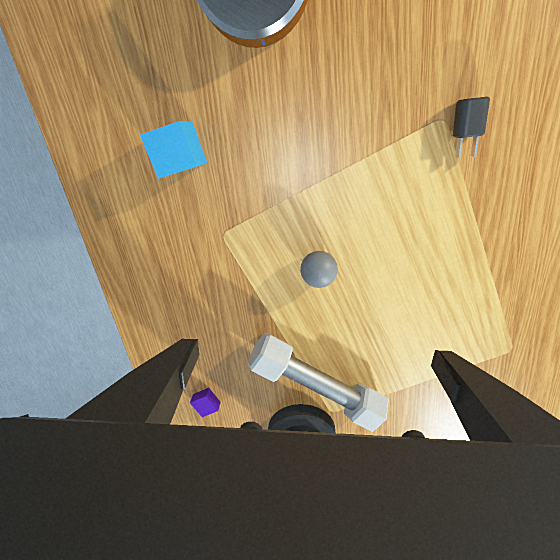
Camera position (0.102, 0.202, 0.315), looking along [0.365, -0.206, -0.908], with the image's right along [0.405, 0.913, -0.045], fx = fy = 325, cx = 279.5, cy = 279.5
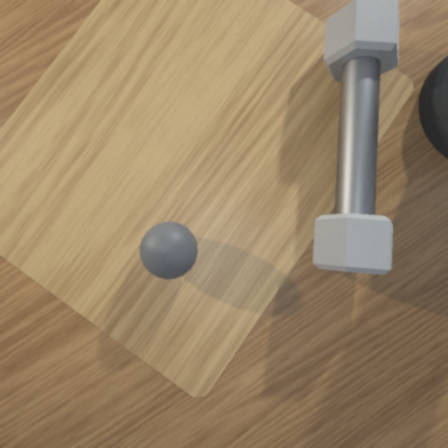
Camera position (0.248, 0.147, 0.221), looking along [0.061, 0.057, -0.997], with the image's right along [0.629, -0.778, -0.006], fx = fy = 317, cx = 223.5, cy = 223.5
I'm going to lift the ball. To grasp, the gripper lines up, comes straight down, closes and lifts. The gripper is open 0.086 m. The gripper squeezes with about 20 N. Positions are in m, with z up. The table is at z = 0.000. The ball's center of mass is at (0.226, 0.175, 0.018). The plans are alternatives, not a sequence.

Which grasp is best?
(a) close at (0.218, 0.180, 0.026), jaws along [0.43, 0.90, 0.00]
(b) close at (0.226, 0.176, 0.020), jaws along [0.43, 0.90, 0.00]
(b)

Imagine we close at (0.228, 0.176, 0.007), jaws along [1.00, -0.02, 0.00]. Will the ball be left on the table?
No

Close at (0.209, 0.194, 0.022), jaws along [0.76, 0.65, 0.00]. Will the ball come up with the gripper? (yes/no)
no

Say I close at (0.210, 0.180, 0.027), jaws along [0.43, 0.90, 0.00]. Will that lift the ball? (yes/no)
no

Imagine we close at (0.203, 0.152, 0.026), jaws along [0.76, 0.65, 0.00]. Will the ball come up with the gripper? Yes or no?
No
